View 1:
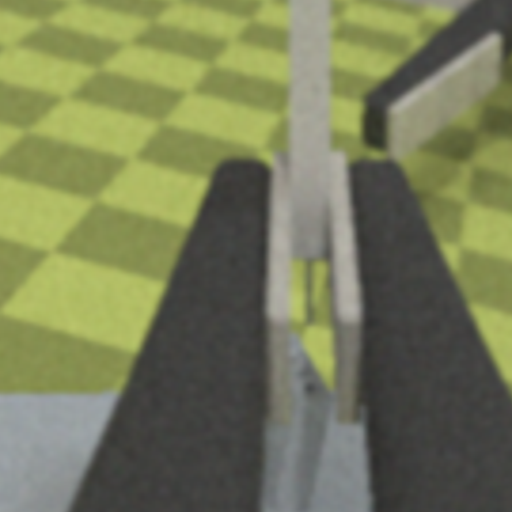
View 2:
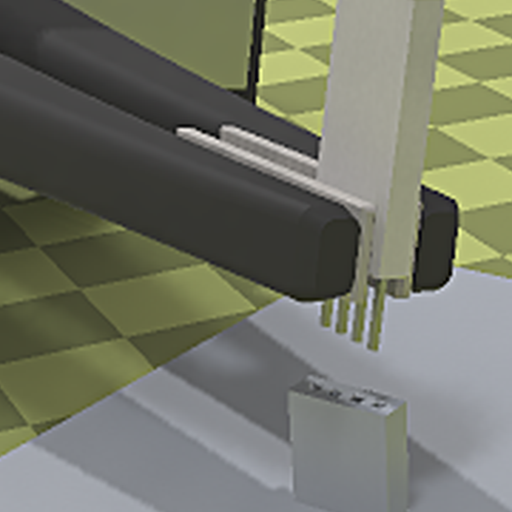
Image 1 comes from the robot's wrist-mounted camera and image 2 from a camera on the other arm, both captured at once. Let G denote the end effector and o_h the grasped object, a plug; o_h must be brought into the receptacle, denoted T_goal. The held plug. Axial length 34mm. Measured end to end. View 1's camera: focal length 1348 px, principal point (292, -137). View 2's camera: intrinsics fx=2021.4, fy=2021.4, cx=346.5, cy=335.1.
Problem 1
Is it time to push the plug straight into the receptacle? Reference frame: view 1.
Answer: Not yet. Tilt the plug's upper end 11 degrees right, pivoting on its lower end. Roll it 19 degrees counterclockwise, as seen from its upper end. Shift the plug 0.6 mm to the near side. Then push it straight in.
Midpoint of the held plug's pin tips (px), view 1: (308, 303)
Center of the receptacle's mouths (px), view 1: (297, 365)
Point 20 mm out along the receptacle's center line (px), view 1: (337, 177)
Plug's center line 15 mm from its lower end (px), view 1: (309, 159)
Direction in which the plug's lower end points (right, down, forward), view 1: [0.00, 0.98, 0.18]
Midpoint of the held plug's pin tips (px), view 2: (348, 337)
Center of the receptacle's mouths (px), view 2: (346, 395)
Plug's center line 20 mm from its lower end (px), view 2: (373, 131)
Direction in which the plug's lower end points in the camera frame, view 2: [-0.12, 0.95, 0.29]
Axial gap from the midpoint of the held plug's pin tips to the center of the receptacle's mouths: 6.4 mm
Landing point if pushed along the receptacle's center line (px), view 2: (350, 397)
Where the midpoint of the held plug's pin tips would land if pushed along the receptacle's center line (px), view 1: (296, 362)
